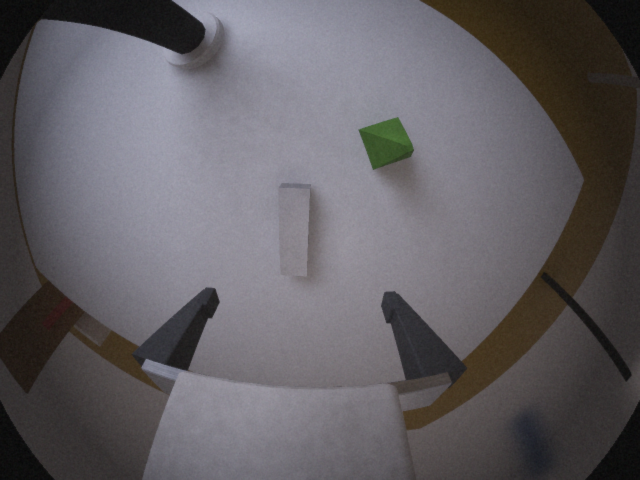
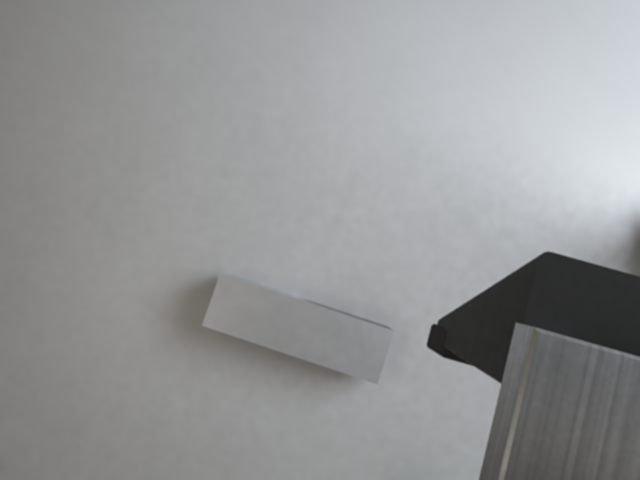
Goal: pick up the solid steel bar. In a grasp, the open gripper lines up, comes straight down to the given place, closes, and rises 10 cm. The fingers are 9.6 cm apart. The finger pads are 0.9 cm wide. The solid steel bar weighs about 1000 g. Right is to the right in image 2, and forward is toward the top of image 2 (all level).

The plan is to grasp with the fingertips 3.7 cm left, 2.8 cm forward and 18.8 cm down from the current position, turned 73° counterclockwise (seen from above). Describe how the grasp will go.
A finger hits the solid steel bar on the way in.
